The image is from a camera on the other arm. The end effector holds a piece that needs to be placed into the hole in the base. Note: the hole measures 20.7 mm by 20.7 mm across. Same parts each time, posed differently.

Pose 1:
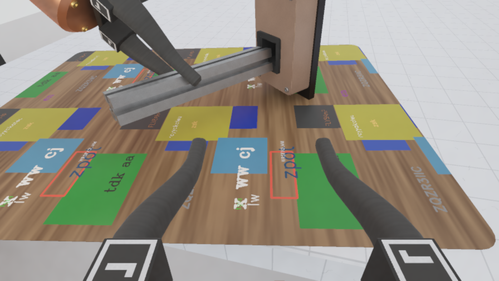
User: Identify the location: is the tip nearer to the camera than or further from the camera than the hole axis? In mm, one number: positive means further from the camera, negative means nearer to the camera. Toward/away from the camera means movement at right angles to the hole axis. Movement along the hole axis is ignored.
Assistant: 2.0
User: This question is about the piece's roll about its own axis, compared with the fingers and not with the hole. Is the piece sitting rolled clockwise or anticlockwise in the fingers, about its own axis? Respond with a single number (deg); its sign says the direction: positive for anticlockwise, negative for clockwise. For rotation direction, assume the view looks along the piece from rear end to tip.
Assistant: -30.1
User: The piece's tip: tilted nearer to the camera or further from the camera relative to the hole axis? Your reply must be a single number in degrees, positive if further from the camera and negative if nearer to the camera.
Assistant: 4.7
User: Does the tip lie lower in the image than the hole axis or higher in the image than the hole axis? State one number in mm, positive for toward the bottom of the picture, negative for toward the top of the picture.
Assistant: 4.2
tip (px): [264, 58]
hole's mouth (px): [267, 52]
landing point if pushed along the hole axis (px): [267, 57]

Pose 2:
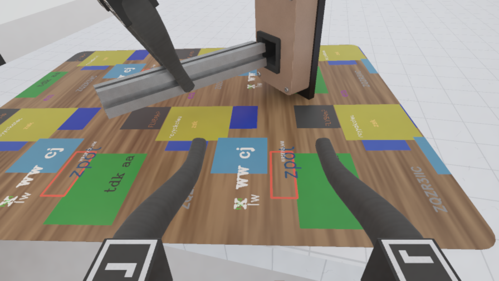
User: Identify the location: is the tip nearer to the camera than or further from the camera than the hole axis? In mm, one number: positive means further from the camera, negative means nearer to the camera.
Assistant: 3.3
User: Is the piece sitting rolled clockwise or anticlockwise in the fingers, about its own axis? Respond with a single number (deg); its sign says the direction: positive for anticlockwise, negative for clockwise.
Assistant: 7.6
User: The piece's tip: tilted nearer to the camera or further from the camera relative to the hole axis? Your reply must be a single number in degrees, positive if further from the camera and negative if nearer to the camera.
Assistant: 0.2
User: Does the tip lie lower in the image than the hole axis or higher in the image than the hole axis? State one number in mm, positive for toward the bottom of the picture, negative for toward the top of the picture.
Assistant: -1.7
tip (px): [259, 53]
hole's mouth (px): [267, 52]
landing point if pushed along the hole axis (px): [264, 51]

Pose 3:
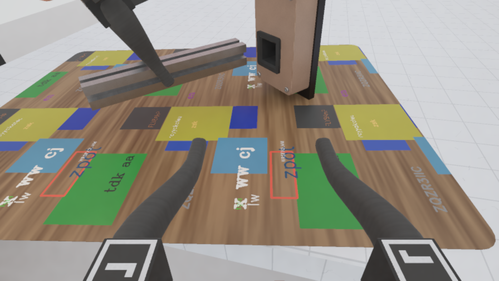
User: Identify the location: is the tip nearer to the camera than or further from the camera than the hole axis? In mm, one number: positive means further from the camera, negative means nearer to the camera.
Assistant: 22.3
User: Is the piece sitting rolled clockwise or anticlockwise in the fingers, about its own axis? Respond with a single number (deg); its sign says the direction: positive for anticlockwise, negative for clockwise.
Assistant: 0.0
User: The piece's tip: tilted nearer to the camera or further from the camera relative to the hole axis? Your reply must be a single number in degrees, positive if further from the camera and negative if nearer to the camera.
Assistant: -2.8
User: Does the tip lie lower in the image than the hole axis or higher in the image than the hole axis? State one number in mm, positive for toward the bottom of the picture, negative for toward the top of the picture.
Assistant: -8.1
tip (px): [241, 51]
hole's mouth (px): [267, 52]
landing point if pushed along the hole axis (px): [252, 47]

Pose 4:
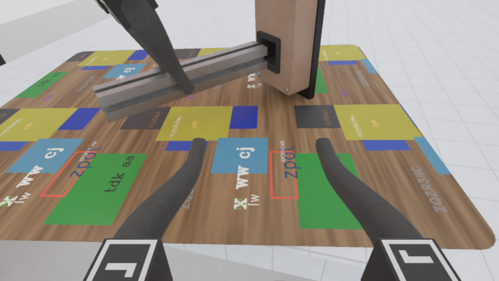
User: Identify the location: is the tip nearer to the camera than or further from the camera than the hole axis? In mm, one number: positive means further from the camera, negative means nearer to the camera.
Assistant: 0.0
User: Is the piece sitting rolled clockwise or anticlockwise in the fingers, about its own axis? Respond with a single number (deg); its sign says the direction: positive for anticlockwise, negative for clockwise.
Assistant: 0.0
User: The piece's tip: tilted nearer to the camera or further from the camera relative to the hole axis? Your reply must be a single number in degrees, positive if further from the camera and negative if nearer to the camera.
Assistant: 0.0
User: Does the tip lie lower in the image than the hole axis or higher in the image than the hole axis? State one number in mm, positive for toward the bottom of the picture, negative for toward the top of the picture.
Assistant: 0.0
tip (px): [260, 54]
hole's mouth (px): [267, 52]
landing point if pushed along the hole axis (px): [267, 52]

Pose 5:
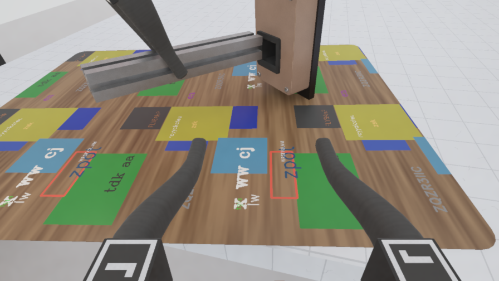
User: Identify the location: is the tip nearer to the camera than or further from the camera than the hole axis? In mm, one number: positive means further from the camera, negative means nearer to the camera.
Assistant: 1.7
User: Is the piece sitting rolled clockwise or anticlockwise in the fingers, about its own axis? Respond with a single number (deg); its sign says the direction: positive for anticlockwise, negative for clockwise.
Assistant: 0.0
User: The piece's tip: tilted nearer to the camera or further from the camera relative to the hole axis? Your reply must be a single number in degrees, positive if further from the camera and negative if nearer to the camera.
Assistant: 2.4
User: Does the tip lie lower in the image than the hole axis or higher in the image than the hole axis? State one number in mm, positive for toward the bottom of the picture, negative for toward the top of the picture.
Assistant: -9.4
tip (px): [255, 45]
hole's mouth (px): [267, 52]
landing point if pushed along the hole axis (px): [263, 42]

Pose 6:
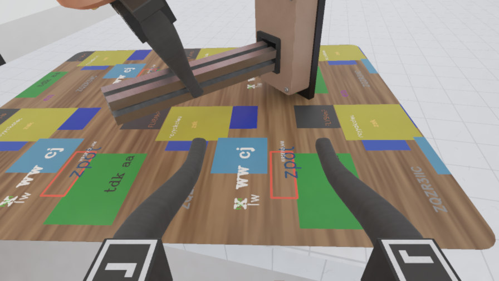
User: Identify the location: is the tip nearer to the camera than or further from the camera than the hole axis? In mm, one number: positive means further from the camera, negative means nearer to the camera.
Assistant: -4.8
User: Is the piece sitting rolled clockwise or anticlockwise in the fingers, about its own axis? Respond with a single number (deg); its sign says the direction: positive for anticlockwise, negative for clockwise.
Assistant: 0.0
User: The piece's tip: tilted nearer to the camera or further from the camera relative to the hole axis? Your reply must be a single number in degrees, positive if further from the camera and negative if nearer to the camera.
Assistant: 0.0
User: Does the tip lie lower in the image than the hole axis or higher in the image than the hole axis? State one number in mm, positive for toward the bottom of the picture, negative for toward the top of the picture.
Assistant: 2.9
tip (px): [268, 55]
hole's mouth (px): [267, 52]
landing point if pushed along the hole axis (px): [271, 54]

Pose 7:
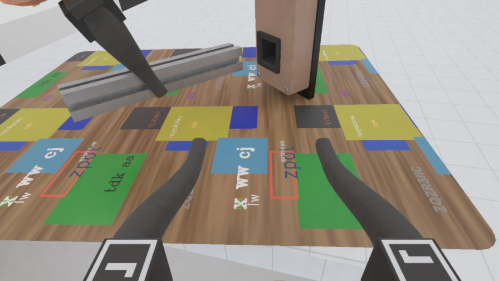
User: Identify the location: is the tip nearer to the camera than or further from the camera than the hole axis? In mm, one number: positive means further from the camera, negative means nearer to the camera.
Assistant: 10.3
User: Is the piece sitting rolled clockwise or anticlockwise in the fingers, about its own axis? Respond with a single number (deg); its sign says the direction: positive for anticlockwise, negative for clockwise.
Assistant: 12.4
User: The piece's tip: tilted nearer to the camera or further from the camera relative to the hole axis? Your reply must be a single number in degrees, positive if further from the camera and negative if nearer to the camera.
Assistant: 3.5
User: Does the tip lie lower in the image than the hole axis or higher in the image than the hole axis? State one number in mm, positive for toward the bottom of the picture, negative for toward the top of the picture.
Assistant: -5.1
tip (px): [236, 56]
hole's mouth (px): [267, 52]
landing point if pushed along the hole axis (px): [259, 48]

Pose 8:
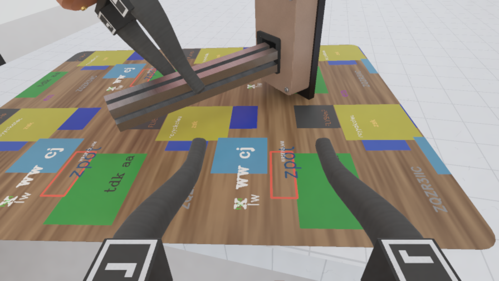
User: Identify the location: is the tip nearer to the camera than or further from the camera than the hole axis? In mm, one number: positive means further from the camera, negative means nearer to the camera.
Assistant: -9.1
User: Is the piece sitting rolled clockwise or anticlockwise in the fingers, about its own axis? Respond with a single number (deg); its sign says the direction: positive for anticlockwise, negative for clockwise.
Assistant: -29.6
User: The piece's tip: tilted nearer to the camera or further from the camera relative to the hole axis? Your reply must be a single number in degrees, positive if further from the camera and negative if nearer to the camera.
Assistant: -5.3
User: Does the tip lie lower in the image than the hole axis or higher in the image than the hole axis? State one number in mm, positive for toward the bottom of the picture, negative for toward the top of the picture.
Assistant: 4.7
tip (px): [271, 57]
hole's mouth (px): [267, 52]
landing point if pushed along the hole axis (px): [274, 56]
